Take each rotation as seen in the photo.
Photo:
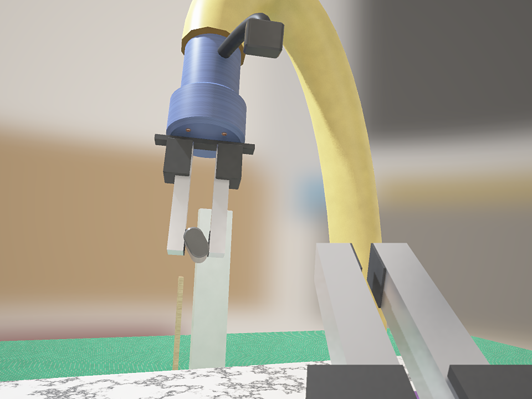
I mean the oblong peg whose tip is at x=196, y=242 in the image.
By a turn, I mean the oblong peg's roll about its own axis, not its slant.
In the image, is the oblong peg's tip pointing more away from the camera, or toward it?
toward
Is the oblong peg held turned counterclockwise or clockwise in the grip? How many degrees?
counterclockwise, 32°
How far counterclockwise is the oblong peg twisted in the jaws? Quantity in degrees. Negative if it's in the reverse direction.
32
